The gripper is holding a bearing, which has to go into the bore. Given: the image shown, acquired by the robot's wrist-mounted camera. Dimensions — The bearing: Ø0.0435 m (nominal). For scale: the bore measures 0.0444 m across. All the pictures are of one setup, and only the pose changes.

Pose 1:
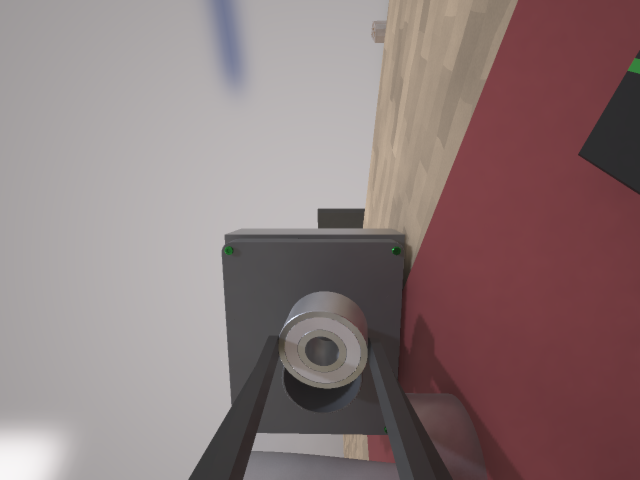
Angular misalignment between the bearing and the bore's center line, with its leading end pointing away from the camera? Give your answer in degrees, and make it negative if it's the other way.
-7
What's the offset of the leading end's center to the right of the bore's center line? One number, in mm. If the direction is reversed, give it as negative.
2.6
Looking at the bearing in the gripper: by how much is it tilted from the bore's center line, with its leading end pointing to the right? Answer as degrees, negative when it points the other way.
7
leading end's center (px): (326, 328)

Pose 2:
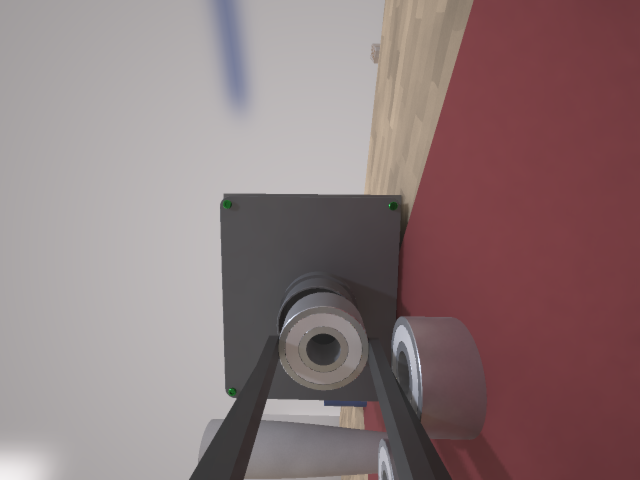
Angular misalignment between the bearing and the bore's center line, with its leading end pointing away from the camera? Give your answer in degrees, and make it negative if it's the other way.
-4
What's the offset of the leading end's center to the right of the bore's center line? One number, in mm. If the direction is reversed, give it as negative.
3.4
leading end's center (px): (323, 330)

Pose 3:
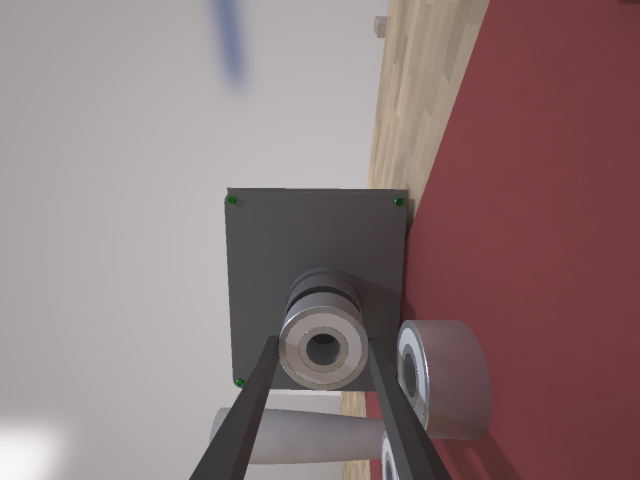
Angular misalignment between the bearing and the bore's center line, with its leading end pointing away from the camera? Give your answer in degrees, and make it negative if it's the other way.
0
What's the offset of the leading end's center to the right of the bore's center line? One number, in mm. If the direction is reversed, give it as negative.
0.0
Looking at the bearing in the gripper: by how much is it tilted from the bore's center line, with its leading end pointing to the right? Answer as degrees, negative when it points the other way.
0
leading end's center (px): (323, 330)

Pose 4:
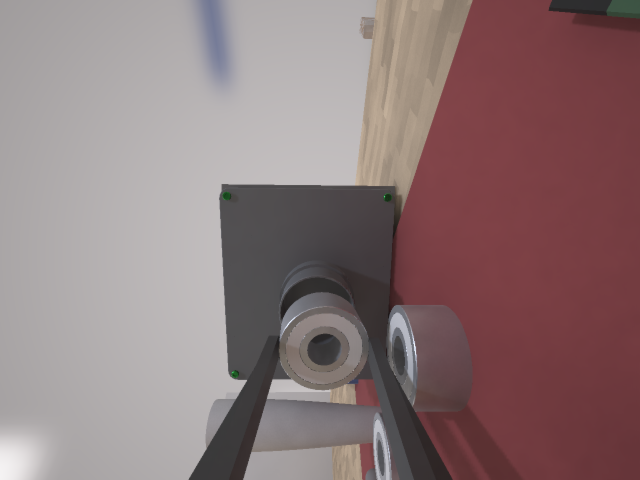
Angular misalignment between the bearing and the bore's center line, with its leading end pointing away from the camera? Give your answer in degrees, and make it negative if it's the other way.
0
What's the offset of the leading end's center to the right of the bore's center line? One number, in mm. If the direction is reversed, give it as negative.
1.6
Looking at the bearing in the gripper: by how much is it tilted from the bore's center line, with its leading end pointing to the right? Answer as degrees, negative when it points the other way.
-3
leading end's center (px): (321, 330)

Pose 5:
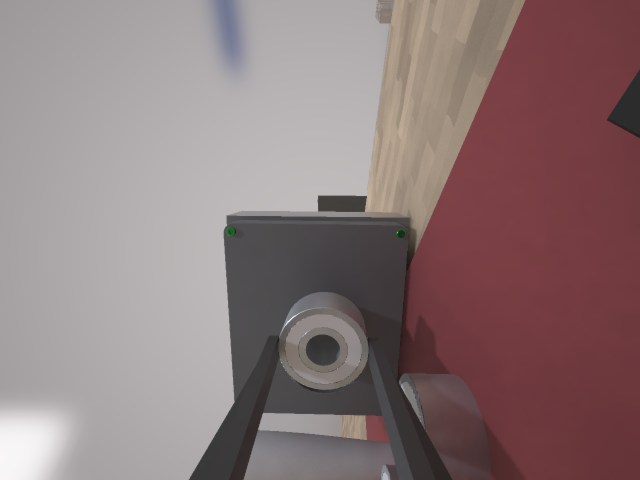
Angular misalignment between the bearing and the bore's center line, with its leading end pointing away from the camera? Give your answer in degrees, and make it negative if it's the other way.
0
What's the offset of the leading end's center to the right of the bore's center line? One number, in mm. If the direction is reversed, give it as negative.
0.2
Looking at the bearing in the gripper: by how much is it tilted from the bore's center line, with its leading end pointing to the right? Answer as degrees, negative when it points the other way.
2
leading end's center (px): (324, 329)

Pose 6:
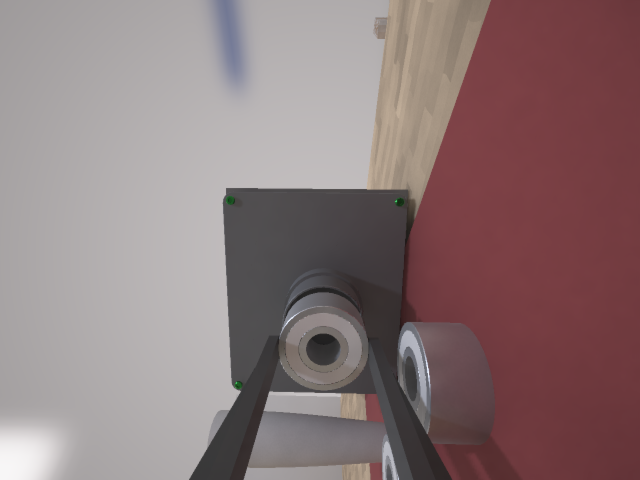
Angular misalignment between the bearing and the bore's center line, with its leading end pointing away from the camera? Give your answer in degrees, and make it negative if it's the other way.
0
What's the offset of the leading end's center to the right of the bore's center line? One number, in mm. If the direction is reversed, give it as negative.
0.3
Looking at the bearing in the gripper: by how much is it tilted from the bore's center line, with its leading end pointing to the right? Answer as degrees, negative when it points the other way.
0
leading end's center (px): (323, 330)

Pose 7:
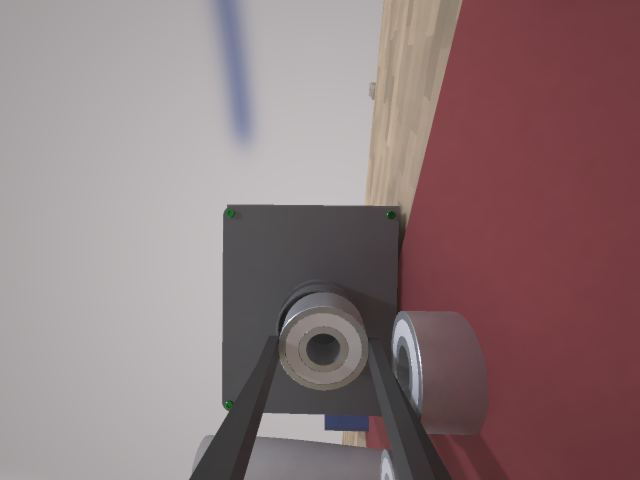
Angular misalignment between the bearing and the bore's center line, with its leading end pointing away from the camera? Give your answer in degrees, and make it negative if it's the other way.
-9
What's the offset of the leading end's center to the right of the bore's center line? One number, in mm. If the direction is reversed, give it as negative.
3.5
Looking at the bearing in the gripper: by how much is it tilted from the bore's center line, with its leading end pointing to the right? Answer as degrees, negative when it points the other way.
-1
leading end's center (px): (323, 330)

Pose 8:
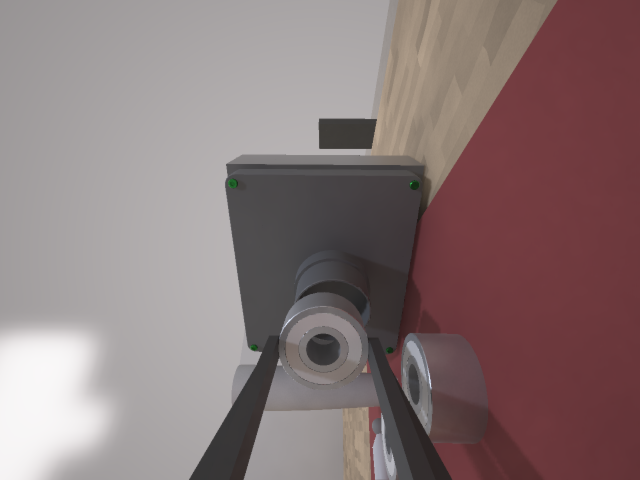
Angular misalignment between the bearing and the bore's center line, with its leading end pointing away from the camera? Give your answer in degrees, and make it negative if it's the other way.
16
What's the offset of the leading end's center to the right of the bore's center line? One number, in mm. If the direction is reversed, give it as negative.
-5.1
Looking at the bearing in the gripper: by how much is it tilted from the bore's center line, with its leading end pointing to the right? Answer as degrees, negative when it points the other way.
0
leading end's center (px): (323, 330)
